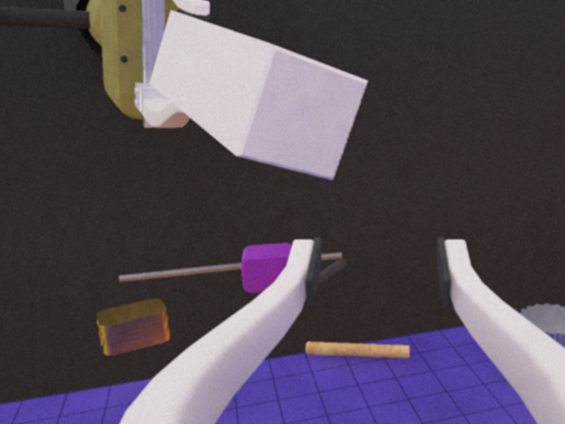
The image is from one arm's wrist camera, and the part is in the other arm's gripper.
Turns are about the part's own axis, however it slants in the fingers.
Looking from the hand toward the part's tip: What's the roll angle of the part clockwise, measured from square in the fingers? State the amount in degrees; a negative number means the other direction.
-16.3
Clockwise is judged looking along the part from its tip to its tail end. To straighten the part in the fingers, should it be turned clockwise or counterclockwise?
counterclockwise
